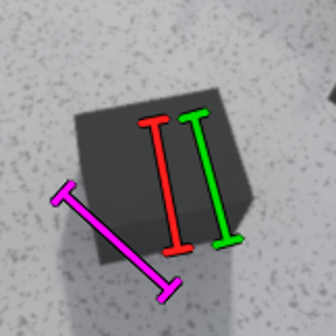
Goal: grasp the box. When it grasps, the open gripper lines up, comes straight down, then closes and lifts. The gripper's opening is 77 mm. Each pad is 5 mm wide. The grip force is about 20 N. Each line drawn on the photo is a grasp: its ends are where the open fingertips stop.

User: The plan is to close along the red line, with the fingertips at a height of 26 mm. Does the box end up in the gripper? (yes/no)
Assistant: yes
